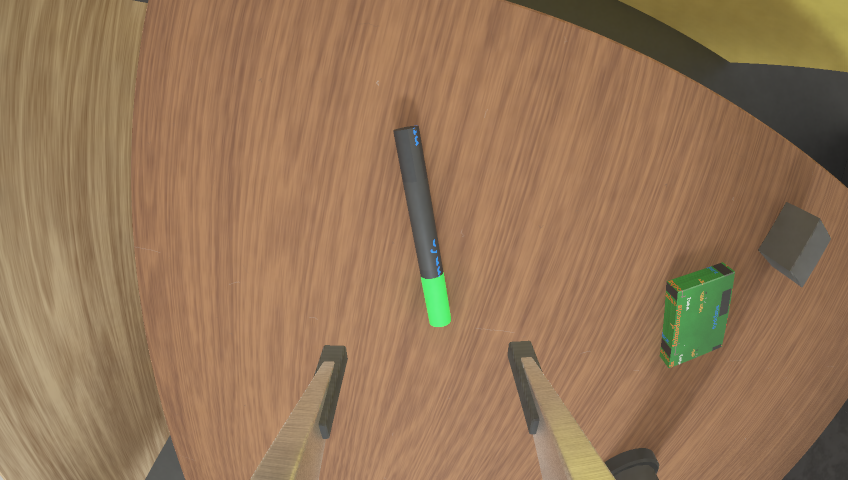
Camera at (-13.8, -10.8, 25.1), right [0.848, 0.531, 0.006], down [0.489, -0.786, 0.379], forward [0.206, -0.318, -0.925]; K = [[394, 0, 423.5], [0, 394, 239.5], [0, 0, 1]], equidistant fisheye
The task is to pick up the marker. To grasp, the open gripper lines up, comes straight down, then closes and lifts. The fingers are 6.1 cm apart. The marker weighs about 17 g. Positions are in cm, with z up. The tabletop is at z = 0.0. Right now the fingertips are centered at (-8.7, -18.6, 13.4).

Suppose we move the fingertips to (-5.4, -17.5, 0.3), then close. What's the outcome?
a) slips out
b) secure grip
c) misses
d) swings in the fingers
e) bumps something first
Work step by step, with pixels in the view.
Open fingertips: (429, 240) and (517, 238)
Their height above the table: 0.3 cm
Way in: a finger hits the marker at (427, 252).
Answer: e

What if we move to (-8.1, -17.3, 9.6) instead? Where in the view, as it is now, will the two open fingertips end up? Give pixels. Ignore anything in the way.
(386, 286) and (520, 282)

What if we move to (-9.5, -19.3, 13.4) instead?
(321, 353) and (480, 351)

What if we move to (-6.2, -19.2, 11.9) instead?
(399, 364) and (538, 358)

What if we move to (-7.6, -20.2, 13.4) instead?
(355, 388) and (505, 385)

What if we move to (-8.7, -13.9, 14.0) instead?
(410, 266) and (594, 260)

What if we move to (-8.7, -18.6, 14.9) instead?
(340, 378) and (515, 375)

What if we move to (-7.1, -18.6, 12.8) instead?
(384, 361) and (534, 355)

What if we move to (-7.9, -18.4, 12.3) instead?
(369, 341) and (519, 336)
